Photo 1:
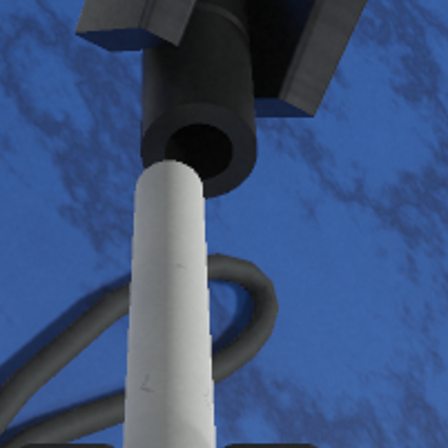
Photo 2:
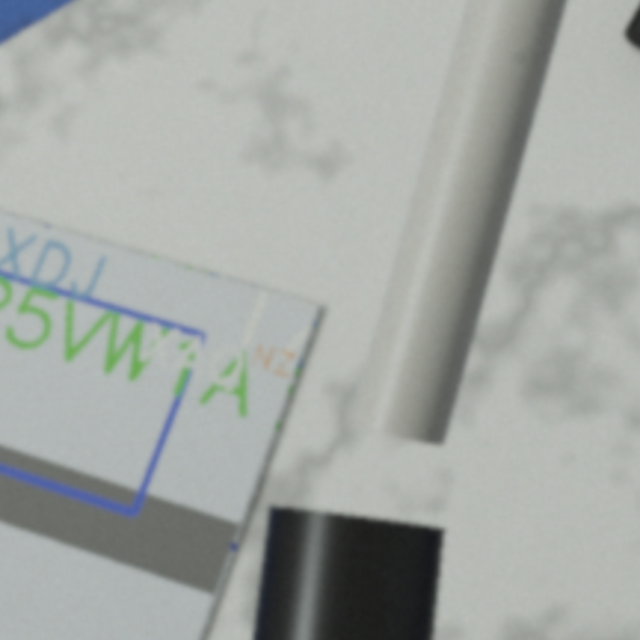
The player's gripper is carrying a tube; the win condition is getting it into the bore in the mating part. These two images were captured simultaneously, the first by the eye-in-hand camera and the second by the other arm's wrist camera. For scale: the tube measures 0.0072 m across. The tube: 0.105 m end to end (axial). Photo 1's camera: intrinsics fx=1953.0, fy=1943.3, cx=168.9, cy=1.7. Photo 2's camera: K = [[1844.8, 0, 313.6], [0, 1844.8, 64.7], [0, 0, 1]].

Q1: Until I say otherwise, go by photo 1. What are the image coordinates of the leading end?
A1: (169, 192)
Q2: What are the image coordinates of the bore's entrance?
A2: (199, 151)
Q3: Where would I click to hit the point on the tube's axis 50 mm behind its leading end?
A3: (169, 407)
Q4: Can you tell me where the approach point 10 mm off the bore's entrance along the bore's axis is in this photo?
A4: (200, 206)
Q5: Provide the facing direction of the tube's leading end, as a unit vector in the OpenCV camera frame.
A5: [0.00, -0.25, 0.97]
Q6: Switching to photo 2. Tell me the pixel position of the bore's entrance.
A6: (357, 517)
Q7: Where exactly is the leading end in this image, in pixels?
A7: (397, 429)
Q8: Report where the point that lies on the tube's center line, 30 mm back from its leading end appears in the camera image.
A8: (507, 36)
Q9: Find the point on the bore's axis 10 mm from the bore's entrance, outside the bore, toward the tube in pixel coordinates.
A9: (373, 376)
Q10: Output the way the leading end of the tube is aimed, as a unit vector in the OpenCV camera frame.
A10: [-0.27, 0.96, -0.04]
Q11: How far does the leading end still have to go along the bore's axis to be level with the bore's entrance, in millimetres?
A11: 6.6 mm
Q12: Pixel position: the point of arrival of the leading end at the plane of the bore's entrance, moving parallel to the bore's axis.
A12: (387, 521)
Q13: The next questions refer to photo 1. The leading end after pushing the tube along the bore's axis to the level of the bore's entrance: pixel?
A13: (168, 157)
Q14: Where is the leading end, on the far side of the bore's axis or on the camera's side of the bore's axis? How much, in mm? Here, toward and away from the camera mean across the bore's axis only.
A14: far side, 0.6 mm
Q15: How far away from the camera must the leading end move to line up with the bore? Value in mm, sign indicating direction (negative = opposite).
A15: -0.6
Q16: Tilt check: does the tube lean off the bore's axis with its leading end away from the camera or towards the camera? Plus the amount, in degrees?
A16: away, 15°
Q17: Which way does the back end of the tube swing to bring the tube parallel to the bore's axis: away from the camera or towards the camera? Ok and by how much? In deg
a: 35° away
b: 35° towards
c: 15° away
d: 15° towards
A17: c
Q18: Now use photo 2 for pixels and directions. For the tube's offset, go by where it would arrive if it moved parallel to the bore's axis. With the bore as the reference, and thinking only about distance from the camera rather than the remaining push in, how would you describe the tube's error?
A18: Further from the camera than the target
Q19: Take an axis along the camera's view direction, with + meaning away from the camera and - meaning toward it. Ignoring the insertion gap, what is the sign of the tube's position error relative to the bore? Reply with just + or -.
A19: +
